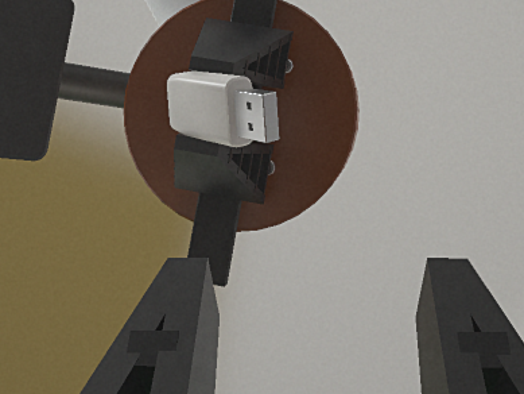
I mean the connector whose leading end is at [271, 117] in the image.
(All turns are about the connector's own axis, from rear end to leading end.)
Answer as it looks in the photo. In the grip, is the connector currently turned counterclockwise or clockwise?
counterclockwise

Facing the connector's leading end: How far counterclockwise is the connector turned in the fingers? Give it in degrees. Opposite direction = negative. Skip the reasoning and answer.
18

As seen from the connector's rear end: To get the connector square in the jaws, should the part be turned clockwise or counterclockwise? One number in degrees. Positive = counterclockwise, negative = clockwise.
18
